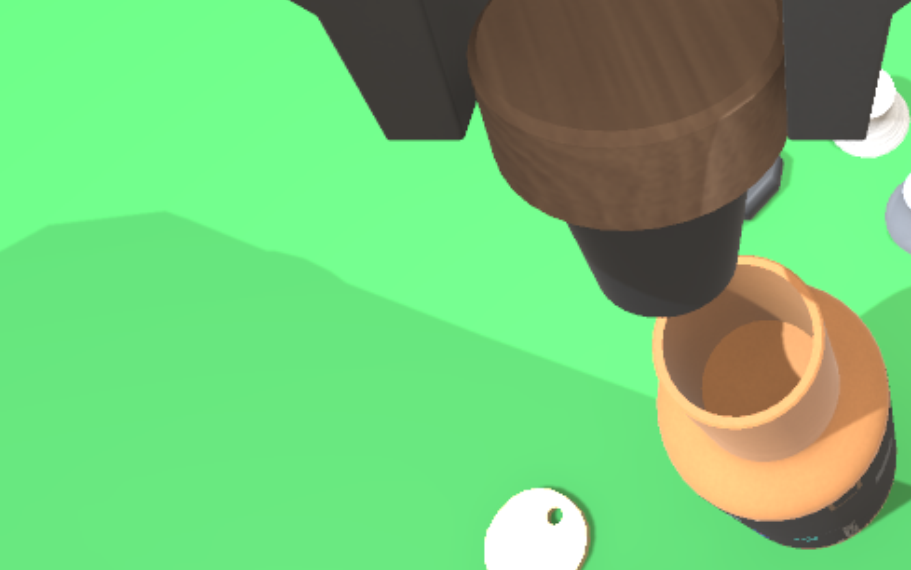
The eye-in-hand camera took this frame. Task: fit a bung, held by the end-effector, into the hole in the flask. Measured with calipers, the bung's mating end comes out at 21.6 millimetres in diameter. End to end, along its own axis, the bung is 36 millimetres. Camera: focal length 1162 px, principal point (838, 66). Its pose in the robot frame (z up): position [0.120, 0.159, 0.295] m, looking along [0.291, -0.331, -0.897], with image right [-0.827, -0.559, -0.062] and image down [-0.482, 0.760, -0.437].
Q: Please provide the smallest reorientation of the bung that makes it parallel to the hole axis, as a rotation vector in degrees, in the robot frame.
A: [-19, -9, 0]
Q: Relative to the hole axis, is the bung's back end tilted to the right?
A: yes
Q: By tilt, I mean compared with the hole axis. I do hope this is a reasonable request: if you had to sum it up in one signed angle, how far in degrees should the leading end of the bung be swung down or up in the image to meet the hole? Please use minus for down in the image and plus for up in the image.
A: +21°
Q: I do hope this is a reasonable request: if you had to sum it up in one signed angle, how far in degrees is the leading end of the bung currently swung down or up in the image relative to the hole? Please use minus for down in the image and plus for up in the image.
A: -21°
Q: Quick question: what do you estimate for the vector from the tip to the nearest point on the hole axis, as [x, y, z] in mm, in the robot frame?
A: [-2.2, -1.4, 0.0]
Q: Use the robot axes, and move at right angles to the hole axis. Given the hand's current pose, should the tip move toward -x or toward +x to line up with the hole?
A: -x
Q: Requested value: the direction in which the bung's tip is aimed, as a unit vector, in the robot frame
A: [-0.15, 0.33, -0.93]
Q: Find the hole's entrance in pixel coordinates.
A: (737, 338)
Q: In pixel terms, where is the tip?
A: (666, 258)
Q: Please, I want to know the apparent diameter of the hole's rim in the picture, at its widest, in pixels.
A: 156 px
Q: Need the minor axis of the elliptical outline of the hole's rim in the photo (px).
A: 147 px
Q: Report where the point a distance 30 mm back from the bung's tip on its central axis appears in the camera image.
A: (635, 67)
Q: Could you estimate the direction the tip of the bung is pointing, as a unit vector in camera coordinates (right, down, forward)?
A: [0.00, 0.73, 0.68]
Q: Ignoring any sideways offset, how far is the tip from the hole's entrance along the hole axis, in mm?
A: 41 mm
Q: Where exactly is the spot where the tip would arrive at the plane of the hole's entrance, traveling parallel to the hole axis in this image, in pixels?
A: (720, 338)
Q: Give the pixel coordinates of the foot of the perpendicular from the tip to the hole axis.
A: (688, 258)
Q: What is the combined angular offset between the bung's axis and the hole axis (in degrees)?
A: 21°
